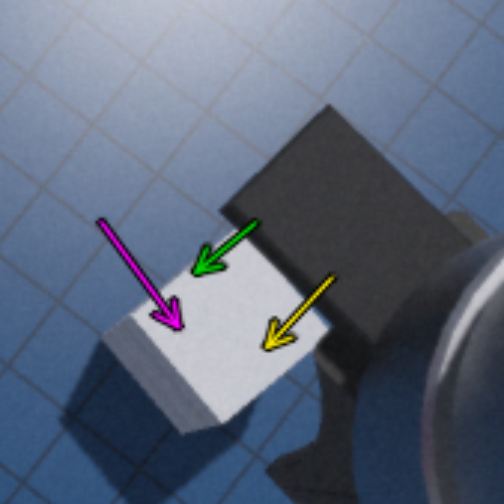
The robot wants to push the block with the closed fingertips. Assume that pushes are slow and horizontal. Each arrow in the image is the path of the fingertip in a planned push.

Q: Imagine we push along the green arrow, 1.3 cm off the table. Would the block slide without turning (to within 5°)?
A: No
